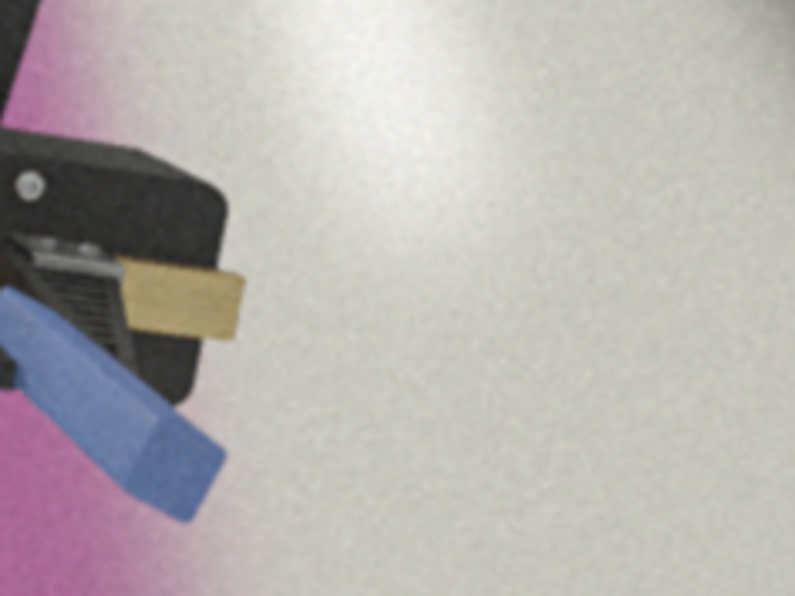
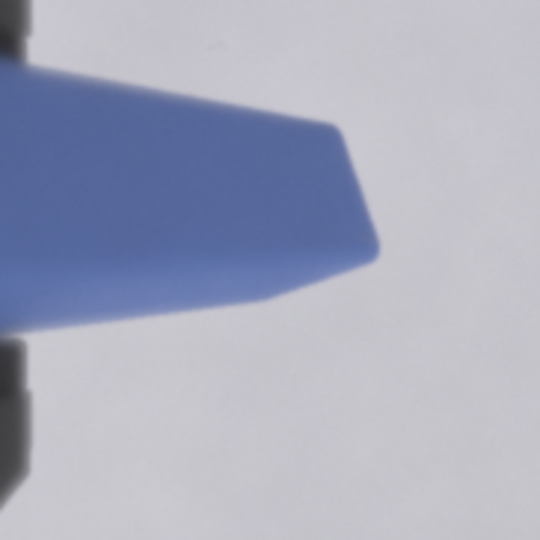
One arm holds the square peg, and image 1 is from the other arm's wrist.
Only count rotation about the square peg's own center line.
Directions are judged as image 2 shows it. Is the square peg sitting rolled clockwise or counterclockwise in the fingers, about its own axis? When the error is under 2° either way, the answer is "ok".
Counterclockwise
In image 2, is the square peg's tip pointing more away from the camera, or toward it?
Away
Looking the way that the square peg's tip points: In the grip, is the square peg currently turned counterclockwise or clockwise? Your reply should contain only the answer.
Counterclockwise
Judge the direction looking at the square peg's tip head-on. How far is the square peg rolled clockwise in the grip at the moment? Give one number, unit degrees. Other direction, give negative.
+19.5
